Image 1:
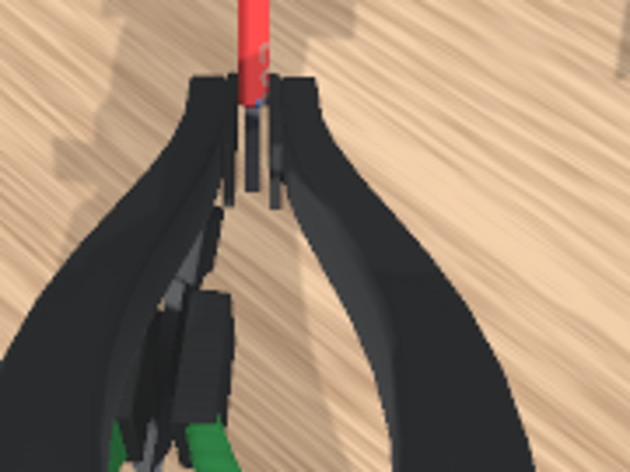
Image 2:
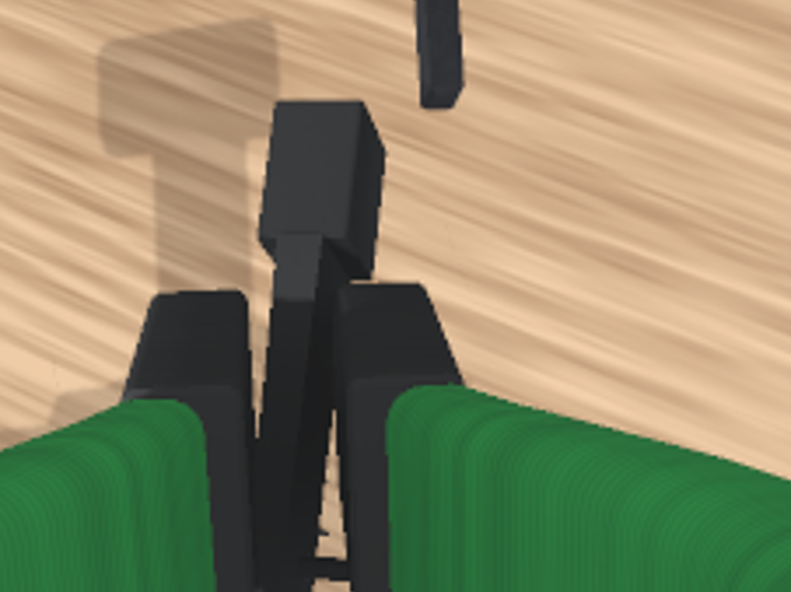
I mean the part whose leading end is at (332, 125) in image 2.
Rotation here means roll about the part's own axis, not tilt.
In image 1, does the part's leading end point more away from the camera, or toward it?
Toward
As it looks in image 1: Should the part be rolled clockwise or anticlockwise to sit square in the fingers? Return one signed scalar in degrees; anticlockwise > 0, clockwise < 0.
14
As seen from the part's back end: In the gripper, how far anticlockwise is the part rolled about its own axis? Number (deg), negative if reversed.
14
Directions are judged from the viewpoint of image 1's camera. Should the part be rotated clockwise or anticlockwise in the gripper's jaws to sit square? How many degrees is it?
14 degrees anticlockwise
